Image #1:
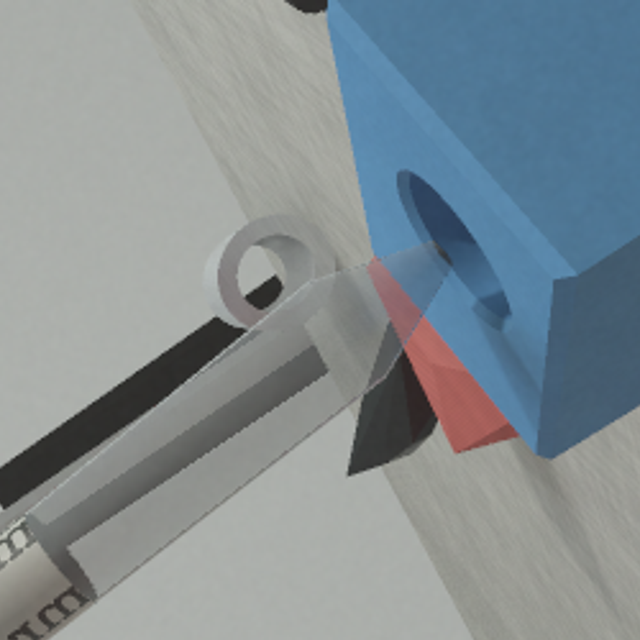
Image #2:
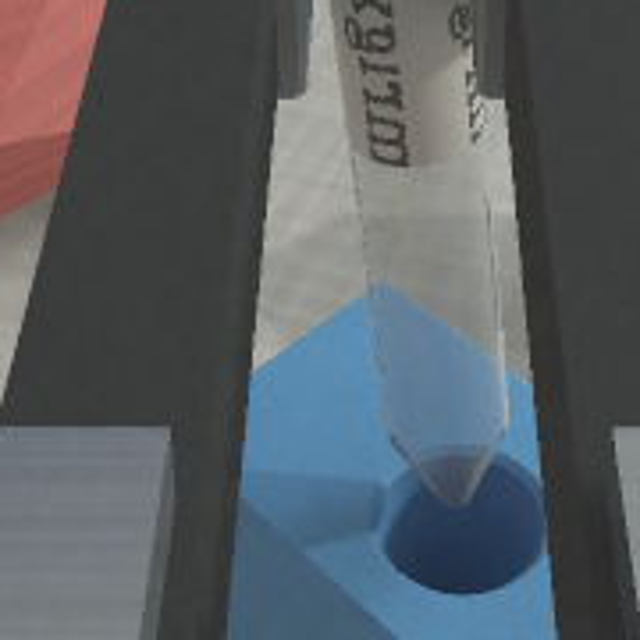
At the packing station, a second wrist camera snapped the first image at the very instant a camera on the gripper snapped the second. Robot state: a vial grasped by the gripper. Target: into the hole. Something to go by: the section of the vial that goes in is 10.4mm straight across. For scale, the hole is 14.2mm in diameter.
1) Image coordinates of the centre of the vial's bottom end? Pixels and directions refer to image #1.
[442, 253]
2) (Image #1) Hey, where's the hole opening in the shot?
[452, 251]
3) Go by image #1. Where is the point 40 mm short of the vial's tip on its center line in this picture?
[63, 555]
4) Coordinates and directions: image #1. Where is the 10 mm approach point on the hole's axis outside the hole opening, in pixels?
[341, 326]
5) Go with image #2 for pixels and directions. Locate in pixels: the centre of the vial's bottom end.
[454, 495]
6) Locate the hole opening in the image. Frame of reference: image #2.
[459, 516]
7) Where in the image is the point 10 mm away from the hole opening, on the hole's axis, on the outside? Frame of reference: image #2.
[462, 431]
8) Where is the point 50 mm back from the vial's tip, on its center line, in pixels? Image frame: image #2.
[404, 13]
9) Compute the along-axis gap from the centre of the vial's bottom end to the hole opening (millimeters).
0 mm
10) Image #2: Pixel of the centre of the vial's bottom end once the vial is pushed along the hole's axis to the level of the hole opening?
[454, 498]
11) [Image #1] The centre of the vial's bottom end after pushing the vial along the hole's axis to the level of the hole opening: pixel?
[445, 251]
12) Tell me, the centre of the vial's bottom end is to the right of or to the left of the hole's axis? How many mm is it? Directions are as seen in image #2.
0 mm
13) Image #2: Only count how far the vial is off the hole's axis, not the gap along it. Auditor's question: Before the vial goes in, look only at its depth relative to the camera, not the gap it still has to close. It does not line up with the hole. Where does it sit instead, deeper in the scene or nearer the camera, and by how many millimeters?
Deeper in the scene, 2 mm
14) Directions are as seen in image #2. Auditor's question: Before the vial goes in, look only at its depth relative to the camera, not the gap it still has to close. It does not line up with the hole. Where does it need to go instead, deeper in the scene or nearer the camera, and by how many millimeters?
Nearer the camera, 2 mm
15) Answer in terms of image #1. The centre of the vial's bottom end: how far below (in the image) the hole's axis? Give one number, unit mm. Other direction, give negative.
0
